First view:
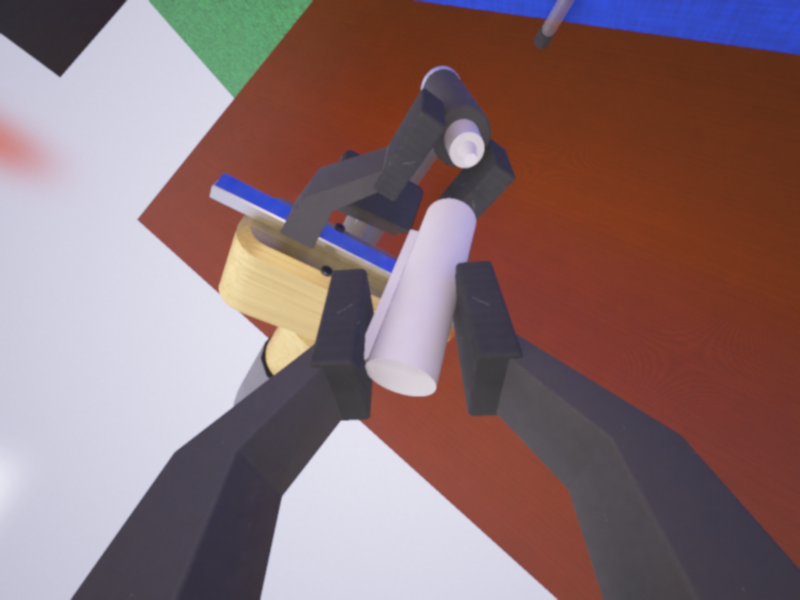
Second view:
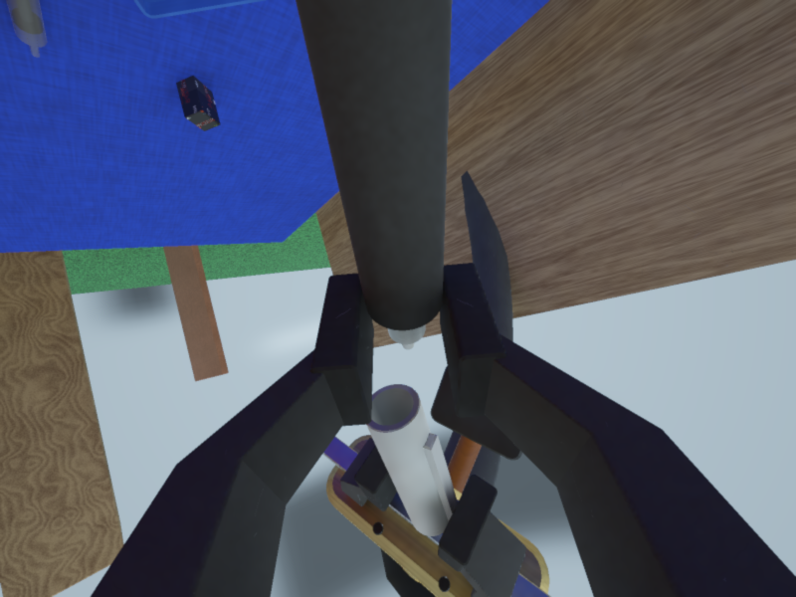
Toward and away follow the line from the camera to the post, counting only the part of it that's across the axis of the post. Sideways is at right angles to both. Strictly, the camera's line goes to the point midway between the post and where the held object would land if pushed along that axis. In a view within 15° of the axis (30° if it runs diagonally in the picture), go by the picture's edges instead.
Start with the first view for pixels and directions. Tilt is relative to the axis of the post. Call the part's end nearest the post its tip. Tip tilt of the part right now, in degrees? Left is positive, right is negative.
-19°

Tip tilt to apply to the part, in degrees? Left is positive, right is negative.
+19°

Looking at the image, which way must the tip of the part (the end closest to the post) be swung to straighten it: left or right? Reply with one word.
left

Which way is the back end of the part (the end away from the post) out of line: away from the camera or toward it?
Away from the camera

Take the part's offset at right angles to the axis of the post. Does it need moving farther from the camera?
No.

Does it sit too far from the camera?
Yes.

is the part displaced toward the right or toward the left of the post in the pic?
toward the left
